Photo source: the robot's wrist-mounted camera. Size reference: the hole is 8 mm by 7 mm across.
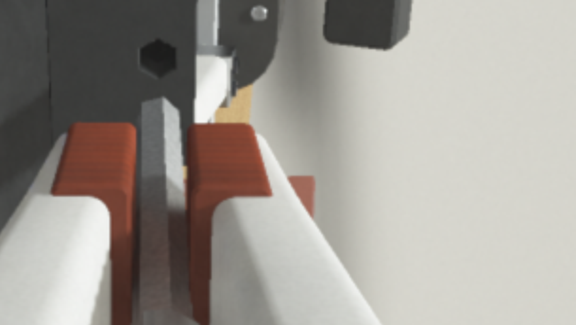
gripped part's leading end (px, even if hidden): (157, 115)
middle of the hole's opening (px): (157, 58)
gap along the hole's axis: 23 mm
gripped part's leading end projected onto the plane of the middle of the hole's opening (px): (157, 69)
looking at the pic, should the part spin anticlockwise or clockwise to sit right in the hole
anticlockwise
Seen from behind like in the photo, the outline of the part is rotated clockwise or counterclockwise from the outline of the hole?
clockwise
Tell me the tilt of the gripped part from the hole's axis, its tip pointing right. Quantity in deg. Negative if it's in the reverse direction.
-0.5
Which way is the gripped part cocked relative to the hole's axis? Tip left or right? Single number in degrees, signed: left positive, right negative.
0.5
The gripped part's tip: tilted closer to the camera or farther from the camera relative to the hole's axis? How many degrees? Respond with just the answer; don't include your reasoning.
closer, 0.9°
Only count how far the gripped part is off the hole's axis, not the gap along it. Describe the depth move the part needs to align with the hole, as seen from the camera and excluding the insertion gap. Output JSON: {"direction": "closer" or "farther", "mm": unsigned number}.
{"direction": "closer", "mm": 2}
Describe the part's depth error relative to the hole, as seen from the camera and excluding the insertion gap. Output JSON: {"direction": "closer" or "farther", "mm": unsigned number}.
{"direction": "farther", "mm": 2}
